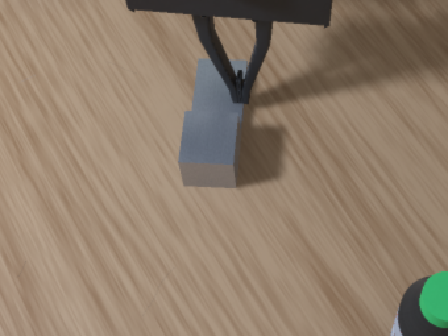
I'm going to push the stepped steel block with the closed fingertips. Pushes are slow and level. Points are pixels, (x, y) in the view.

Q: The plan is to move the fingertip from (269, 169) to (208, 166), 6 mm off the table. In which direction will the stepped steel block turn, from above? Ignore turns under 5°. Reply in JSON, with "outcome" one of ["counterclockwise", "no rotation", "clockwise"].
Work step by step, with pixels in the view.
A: In the view, it goes mostly left.
The center of mass is at (213, 134). Projected to the push's height, it's at (214, 139).
The push's line passes below the center of mass.
Pushing left, below the center of mass, turns it clockwise.
Answer: {"outcome": "clockwise"}
